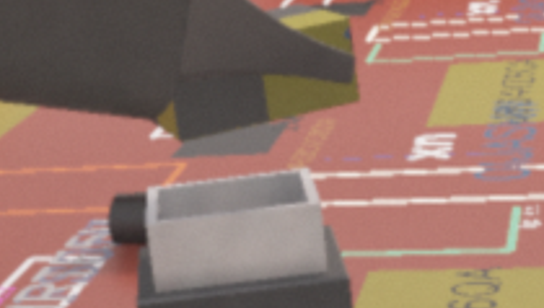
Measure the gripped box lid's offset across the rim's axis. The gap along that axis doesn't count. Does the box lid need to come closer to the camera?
Yes.
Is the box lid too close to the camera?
No.
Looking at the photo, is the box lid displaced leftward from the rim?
No
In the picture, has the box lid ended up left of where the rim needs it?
No
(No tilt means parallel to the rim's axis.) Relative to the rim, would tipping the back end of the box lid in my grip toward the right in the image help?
Yes
